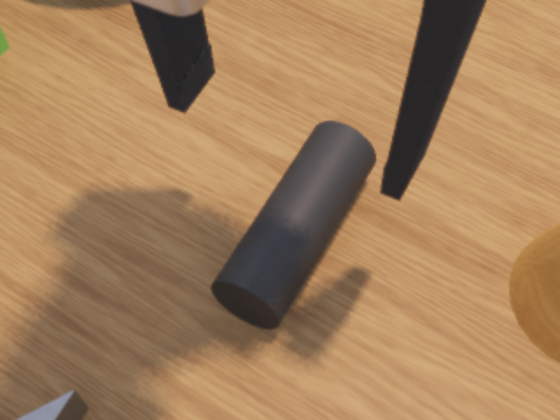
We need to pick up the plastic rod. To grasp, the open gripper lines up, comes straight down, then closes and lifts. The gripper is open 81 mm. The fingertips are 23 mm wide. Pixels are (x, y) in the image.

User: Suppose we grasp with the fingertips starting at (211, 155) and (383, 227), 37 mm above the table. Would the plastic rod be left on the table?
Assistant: Yes
